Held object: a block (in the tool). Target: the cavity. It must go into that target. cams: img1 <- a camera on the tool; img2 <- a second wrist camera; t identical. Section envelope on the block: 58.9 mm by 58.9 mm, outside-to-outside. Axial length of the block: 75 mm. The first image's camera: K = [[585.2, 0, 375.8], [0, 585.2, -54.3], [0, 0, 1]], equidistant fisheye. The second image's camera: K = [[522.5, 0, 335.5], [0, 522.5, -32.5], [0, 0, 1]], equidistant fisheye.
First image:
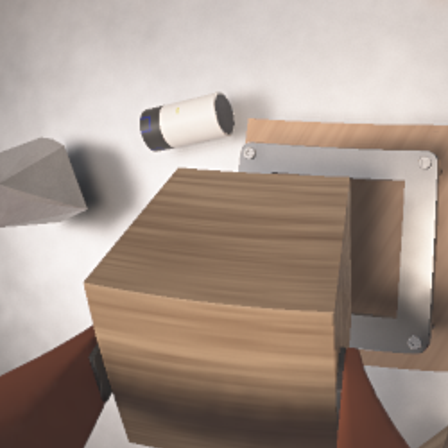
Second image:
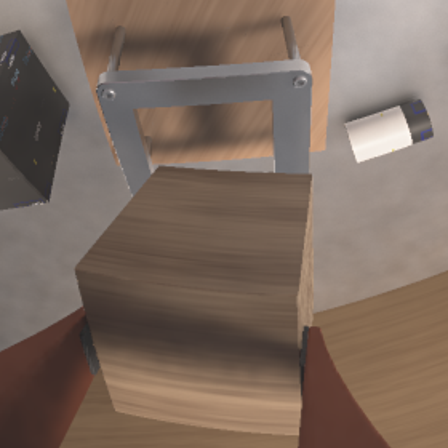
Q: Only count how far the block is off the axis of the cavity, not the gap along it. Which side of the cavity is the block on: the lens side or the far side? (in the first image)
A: the far side

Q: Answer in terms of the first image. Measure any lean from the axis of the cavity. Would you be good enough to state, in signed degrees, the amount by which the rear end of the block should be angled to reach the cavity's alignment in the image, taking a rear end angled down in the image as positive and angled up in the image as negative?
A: -30°

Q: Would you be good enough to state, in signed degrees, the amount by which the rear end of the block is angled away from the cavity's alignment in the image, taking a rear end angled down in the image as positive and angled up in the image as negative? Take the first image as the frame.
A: +30°

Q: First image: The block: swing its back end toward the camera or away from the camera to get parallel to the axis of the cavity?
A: away

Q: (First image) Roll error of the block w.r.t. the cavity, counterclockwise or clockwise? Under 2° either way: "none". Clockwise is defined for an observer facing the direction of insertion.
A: none
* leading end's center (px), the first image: (266, 246)
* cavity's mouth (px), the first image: (331, 244)
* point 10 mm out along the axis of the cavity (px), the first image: (324, 245)
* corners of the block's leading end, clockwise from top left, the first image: (178, 166), (349, 176), (351, 315), (195, 303)
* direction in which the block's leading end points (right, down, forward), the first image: [0.00, -0.03, 1.00]
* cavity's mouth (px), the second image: (209, 150)
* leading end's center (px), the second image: (238, 236)
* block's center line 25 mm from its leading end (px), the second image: (226, 271)
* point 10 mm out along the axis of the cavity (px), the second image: (210, 167)
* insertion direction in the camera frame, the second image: [-0.21, -0.50, 0.84]
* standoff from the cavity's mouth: 47.6 mm
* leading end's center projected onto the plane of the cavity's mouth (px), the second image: (229, 147)
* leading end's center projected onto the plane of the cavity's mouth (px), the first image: (310, 245)
